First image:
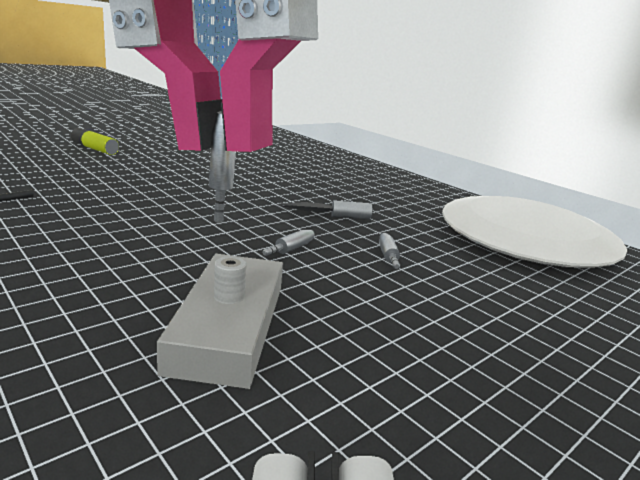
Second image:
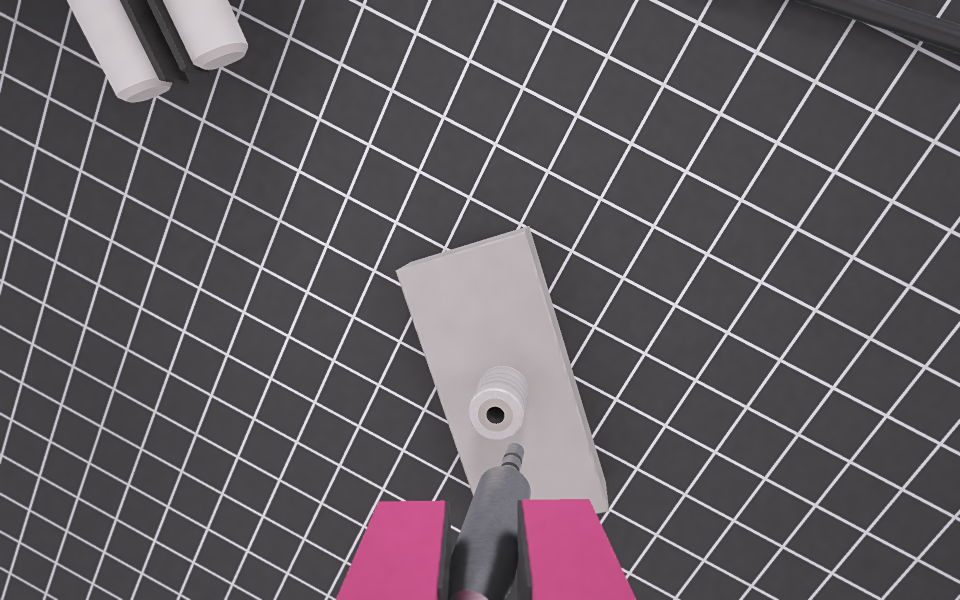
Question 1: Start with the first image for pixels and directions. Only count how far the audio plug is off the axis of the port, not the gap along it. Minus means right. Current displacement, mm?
5.2 mm

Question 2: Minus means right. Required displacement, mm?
-5.2 mm

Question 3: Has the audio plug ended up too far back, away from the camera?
Yes

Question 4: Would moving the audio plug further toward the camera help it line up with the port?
Yes

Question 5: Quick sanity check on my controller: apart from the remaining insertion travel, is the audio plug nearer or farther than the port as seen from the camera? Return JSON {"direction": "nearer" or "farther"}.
{"direction": "farther"}

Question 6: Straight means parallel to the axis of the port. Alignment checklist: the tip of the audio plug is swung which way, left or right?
left

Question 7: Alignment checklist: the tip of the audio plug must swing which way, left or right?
right
